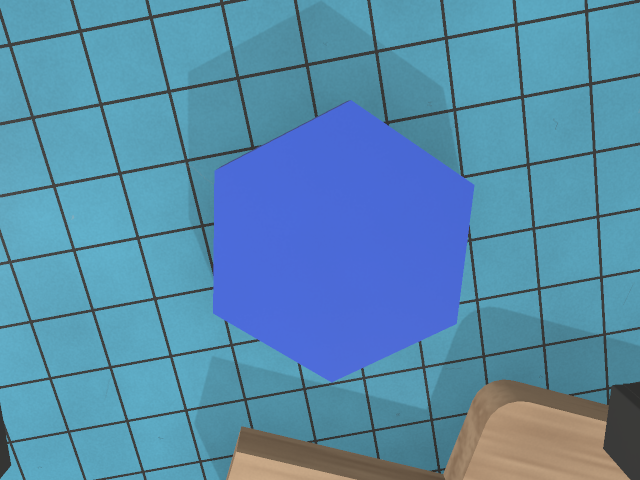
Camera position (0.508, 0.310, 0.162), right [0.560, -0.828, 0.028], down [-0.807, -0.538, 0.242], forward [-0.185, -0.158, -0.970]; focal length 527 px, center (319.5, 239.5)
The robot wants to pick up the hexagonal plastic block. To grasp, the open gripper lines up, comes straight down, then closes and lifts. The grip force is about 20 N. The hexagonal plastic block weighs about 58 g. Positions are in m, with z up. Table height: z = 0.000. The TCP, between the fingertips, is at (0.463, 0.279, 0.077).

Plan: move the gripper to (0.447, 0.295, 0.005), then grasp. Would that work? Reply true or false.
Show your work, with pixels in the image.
Open fingertips: (62, 304) and (408, 297)
Their height above the table: 0.005 m
Way in: a finger hits the hexagonal plastic block at (416, 292).
Answer: false

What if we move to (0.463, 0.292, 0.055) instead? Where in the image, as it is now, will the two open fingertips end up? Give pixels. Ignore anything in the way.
(4, 341) and (505, 330)
